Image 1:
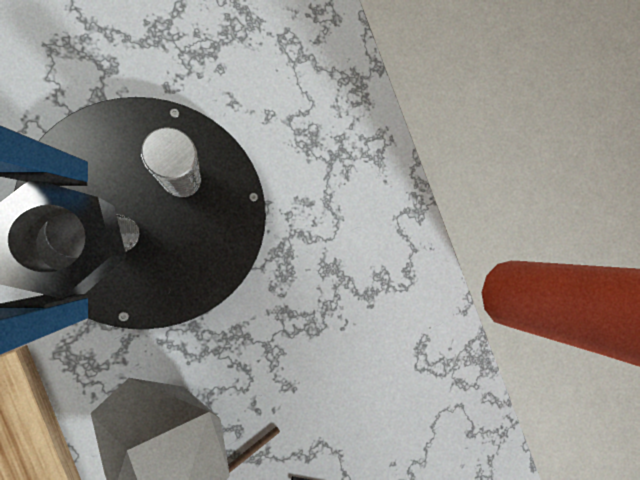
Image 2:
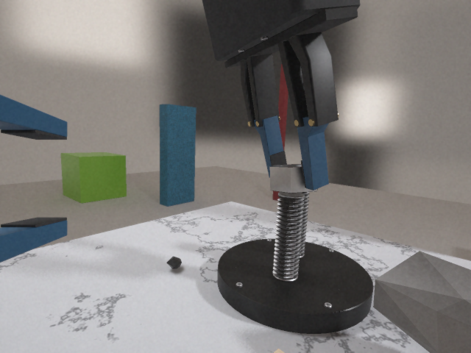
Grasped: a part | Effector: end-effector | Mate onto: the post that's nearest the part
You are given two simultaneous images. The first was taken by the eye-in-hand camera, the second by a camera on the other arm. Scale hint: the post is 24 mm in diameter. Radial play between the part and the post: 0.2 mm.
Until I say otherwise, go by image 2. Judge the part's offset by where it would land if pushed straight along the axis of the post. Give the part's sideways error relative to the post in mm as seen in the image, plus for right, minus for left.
+3 mm

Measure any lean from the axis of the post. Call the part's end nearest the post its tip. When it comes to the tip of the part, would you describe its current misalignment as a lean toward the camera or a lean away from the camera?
Toward

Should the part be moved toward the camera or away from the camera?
away from the camera

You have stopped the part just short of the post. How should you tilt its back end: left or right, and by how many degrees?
Right, 5°

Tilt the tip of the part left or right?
Left

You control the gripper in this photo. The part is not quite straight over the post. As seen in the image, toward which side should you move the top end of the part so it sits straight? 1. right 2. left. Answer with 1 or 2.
1
